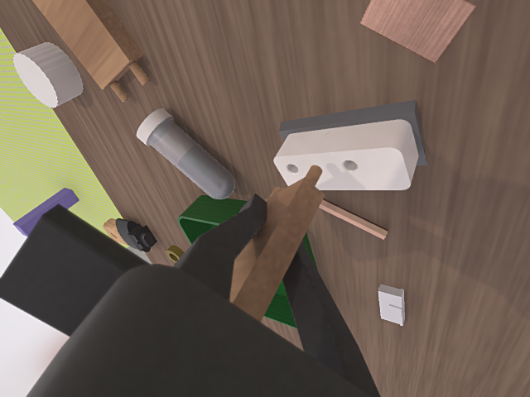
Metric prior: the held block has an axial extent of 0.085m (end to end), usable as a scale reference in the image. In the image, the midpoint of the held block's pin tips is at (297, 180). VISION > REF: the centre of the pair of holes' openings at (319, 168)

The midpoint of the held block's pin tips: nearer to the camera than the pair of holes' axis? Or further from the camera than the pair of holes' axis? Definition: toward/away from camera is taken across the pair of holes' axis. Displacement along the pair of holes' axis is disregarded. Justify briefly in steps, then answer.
Leading end at (297, 180), pair of holes at (319, 168)
Gap along the axis ≈ 8.9 mm
Pushed straight in, it lands at (302, 169)
Its miss has a component of 8.2 px further from the camera
Scale that way ≈ 1.16 px/mm
Offset = 8.2 / 1.16 = 7.1 mm
Final answer: Further

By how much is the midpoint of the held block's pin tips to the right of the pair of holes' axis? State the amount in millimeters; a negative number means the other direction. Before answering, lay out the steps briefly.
Leading end at (297, 180), pair of holes at (319, 168)
Gap along the axis ≈ 8.9 mm
Pushed straight in, it lands at (302, 169)
Its miss has a component of 14.2 px to the left
Scale that way ≈ 1.82 px/mm
Offset = 14.2 / 1.82 = 7.8 mm
Final answer: -7.8

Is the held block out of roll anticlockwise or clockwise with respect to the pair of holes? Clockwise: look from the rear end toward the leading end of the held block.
Anticlockwise

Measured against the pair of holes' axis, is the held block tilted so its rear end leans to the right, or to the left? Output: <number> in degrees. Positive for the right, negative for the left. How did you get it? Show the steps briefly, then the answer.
Leading end at (297, 180)
50 mm back along its center line: (253, 254)
If it were straight, that would be at (257, 256)
The difference has a component of 3.9 px to the left
At about 2.13 px/mm, that's 3.9 / 2.13 = 1.8 mm
Its rear end leans asin(1.8 / 50) = 2° that way, so its leading end points to the right
Final answer: -2

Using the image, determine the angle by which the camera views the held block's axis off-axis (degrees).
53°

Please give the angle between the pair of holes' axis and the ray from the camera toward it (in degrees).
50°

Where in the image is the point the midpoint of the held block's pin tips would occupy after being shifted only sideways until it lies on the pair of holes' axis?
(313, 179)
